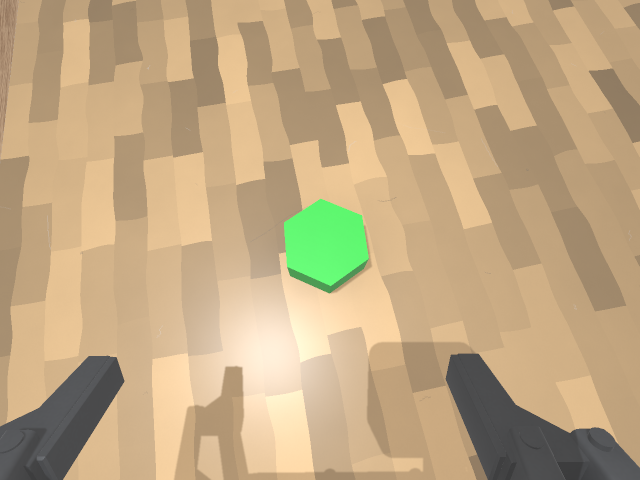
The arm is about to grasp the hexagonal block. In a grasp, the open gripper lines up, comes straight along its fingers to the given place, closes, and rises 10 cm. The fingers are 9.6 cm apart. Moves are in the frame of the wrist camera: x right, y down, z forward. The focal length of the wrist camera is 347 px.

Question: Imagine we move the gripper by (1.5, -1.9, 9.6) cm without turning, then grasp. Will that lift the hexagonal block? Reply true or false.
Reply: false

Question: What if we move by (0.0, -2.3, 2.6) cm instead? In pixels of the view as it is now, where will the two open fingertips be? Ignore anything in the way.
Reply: (162, 279) and (421, 278)

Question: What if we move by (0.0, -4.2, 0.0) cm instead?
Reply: (120, 225) and (447, 223)

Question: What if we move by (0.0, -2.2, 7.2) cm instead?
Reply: (203, 271) and (394, 270)

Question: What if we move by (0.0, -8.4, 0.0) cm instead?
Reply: (121, 82) and (447, 81)

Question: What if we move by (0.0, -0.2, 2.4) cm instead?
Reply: (158, 338) and (422, 336)

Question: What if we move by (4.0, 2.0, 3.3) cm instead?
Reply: (273, 387) and (519, 386)

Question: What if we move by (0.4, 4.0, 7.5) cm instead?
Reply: (213, 391) and (400, 390)
